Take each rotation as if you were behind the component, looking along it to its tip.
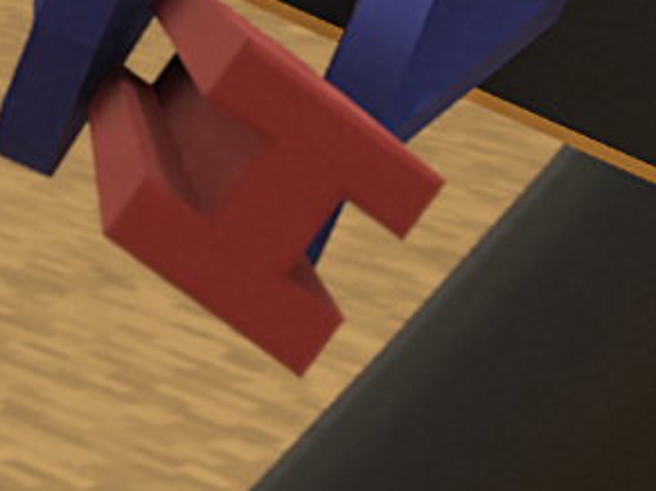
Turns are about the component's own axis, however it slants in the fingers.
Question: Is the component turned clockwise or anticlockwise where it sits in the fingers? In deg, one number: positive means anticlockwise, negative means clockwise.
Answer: 13
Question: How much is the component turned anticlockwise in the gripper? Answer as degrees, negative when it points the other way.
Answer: 13
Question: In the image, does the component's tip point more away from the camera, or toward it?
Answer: Toward
